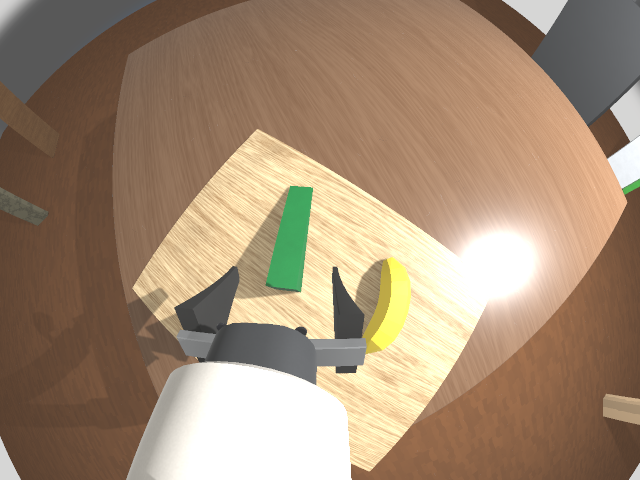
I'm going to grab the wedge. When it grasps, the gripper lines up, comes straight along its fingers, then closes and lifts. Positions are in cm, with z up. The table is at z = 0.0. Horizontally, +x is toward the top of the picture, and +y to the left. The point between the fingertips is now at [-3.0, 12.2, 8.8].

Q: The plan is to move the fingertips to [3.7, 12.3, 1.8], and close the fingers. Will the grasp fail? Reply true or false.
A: false

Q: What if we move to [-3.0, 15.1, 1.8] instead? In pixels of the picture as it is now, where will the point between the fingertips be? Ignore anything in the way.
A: [265, 282]

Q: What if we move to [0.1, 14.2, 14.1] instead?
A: [235, 198]

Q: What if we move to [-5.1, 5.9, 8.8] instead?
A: [378, 303]

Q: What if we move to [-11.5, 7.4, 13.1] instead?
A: [365, 421]

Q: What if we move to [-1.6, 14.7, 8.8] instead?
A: [250, 252]

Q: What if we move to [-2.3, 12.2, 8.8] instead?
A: [284, 263]

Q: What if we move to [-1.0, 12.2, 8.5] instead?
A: [285, 245]

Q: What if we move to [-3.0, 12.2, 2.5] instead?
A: [294, 281]
